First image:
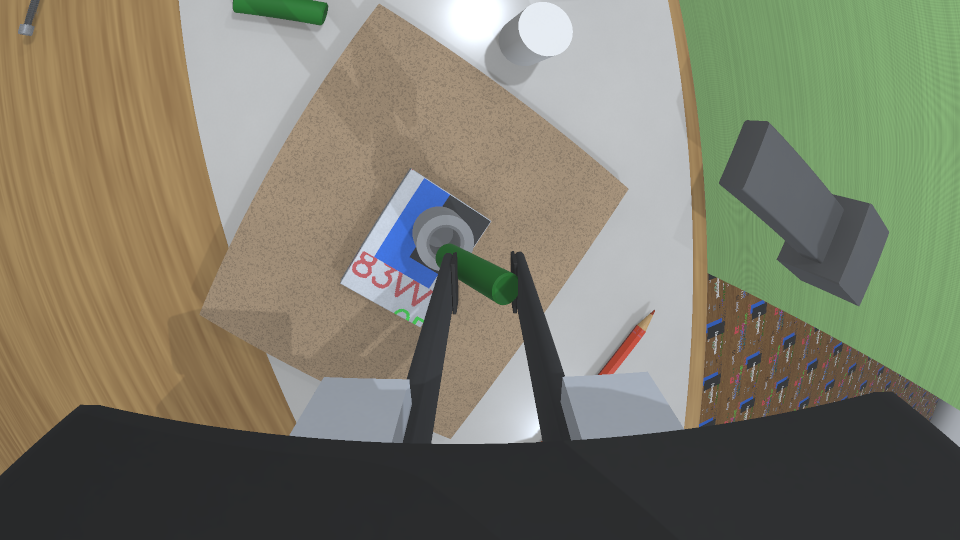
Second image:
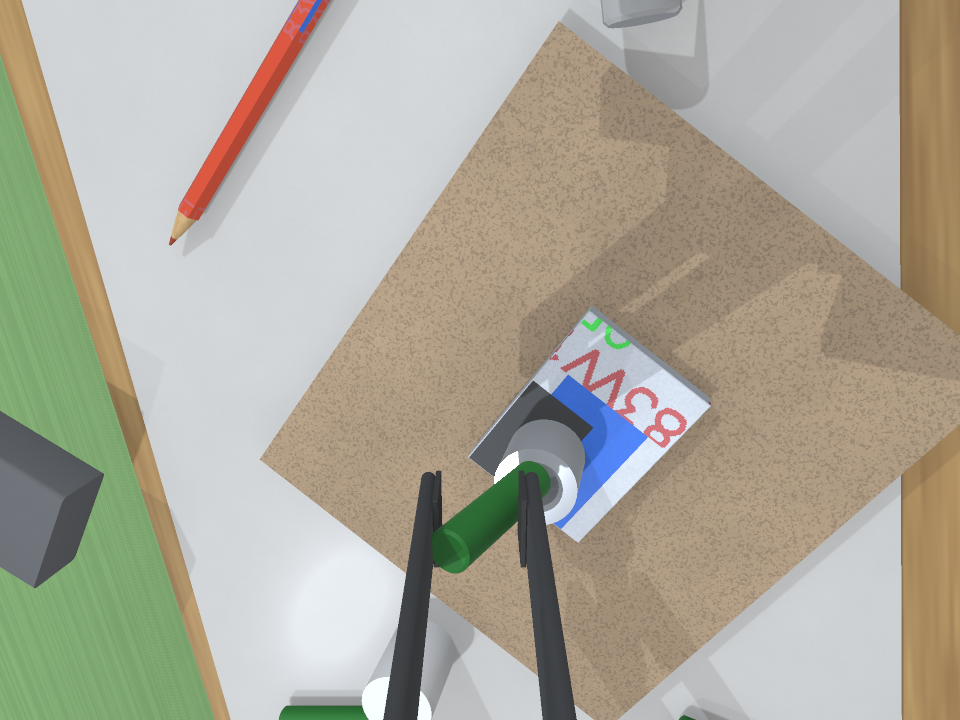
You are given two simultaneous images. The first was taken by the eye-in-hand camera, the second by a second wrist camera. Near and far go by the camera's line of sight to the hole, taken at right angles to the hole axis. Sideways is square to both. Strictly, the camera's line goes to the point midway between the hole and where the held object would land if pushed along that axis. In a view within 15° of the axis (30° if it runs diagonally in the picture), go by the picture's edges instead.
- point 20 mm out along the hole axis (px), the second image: x=521, y=525
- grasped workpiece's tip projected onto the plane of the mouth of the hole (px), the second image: x=535, y=473
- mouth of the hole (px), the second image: x=535, y=487
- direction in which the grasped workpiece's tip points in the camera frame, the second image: [0.50, -0.25, 0.83]
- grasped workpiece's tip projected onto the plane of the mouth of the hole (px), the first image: x=445, y=254
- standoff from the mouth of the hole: 3.3 mm
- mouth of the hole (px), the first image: x=445, y=243
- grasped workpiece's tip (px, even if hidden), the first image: x=447, y=256
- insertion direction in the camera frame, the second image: [0.23, -0.30, 0.93]

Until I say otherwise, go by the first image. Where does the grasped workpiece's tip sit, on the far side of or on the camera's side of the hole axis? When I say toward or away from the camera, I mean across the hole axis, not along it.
far side

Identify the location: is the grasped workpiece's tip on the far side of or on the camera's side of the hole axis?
far side

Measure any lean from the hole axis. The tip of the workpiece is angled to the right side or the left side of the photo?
It is angled to the left side.
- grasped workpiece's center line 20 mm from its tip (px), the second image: x=495, y=511

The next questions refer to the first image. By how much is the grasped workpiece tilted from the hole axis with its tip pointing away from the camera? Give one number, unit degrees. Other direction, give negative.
-9

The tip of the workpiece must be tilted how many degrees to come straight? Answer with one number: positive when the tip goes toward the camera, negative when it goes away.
-9°
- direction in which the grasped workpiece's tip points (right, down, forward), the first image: [-0.50, -0.27, 0.82]
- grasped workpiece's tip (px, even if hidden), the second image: x=533, y=478
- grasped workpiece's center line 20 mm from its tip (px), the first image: x=473, y=270

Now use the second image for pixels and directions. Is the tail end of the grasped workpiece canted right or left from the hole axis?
left

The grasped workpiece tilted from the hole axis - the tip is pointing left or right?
right
